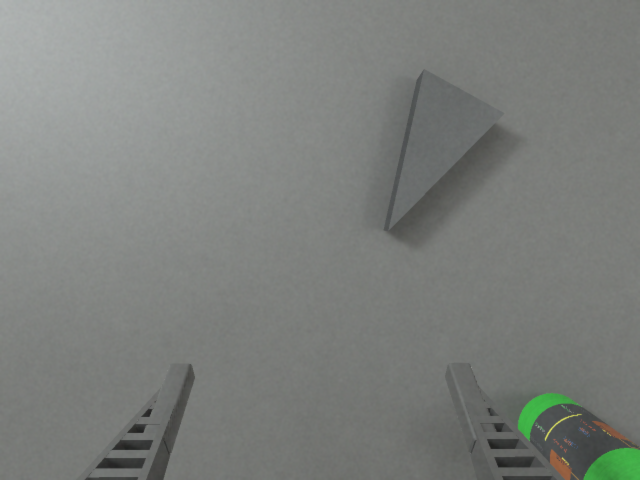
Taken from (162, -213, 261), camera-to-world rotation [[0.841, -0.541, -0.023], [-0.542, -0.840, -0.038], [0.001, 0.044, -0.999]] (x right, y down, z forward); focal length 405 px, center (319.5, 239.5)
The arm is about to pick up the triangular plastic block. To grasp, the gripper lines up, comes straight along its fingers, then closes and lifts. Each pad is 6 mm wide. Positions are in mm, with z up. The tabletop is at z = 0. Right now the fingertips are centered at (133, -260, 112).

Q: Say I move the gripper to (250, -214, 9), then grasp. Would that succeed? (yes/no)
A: yes

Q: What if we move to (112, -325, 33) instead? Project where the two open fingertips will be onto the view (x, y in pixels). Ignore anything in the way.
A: (269, 432) and (432, 431)

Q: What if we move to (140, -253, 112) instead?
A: (201, 345) and (454, 345)

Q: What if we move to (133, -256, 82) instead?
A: (210, 340) and (421, 339)

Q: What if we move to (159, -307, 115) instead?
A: (322, 440) and (577, 440)

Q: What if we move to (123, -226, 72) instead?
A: (162, 291) and (363, 290)

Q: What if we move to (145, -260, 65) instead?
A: (245, 322) and (438, 322)
